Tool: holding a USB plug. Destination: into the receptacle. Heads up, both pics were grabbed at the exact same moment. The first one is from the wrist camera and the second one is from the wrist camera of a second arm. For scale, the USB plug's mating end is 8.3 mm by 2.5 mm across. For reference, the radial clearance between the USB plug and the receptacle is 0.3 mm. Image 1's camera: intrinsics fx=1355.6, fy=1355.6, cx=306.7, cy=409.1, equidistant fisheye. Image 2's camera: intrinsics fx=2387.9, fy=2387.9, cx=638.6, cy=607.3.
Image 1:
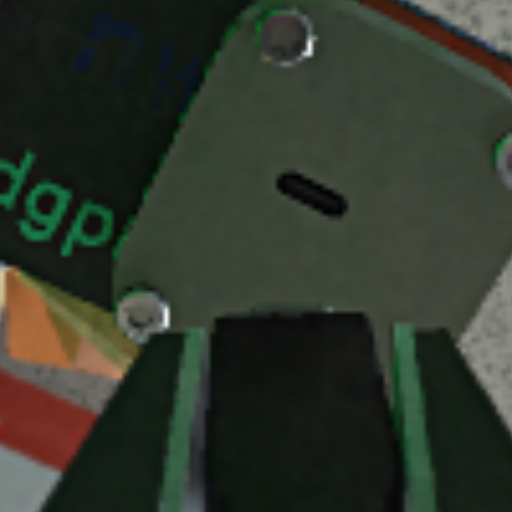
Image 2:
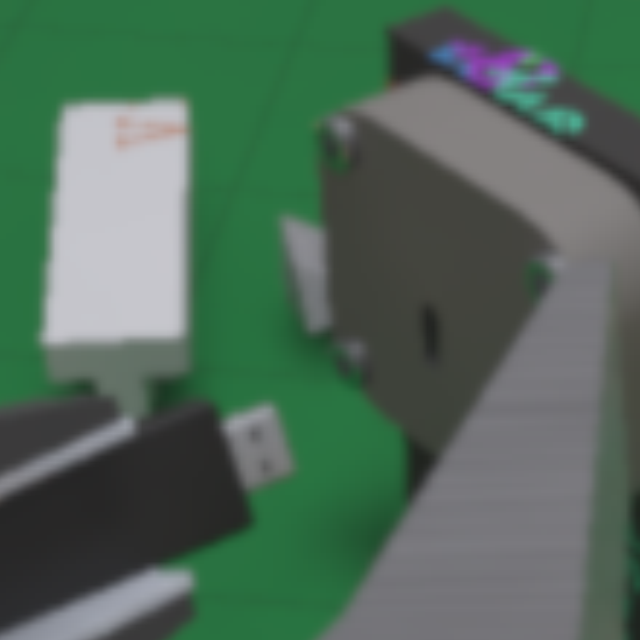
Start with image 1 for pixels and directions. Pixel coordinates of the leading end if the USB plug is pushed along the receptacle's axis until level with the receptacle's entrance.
(291, 233)

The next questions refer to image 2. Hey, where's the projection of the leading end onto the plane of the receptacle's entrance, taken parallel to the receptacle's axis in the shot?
(459, 356)

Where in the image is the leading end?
(281, 439)

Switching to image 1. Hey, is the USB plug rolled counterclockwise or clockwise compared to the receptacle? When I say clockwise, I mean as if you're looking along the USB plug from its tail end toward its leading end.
counterclockwise

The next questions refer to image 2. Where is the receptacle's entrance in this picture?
(431, 337)

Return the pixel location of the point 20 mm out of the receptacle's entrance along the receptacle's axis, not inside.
(288, 402)

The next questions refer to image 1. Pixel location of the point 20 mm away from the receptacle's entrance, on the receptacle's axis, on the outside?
(313, 254)

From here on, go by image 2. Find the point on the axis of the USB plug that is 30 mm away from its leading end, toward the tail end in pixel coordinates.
(31, 540)

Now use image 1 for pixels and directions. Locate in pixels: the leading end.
(289, 315)

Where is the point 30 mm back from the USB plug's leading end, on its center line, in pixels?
(300, 450)

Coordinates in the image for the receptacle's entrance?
(312, 194)

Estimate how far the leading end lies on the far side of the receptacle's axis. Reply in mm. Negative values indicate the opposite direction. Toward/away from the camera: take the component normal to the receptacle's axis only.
+5

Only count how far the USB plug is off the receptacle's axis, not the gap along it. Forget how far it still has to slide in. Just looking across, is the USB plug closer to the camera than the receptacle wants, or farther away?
farther away

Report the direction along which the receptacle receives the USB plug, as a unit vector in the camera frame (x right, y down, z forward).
[0.00, -0.45, 0.89]

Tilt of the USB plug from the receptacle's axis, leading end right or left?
left
